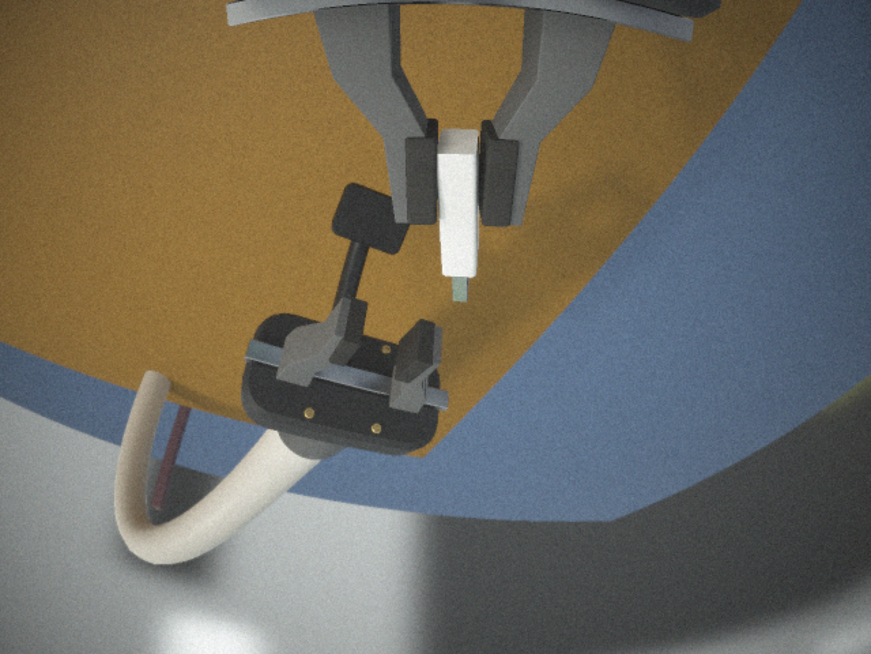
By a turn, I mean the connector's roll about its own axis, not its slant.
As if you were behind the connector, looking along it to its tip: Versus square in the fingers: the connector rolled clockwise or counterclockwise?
Clockwise
